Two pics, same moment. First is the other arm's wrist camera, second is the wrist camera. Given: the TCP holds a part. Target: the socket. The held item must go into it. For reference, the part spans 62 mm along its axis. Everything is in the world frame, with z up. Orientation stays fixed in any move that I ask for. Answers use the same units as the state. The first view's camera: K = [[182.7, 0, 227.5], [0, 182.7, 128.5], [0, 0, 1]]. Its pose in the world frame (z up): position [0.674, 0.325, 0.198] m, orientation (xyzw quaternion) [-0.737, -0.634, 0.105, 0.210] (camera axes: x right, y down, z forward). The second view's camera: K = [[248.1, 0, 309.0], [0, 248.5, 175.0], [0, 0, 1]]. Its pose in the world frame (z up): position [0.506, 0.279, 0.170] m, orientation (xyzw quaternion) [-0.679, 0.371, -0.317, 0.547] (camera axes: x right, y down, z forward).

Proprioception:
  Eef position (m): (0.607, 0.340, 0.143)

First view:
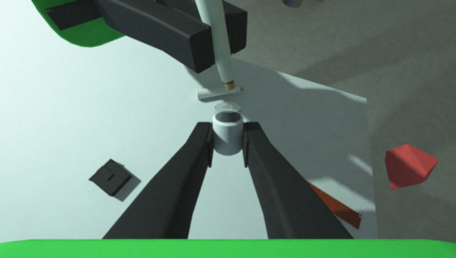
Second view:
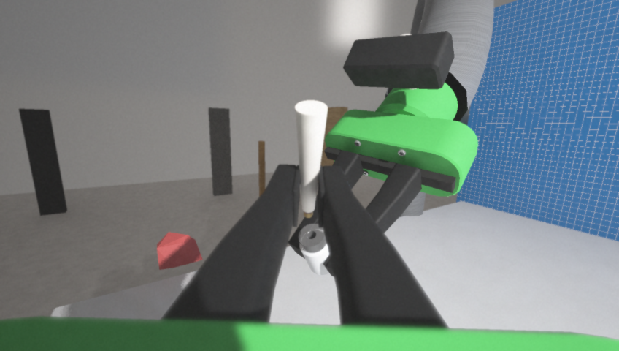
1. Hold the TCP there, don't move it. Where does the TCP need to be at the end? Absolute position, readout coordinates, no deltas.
(0.607, 0.340, 0.143)
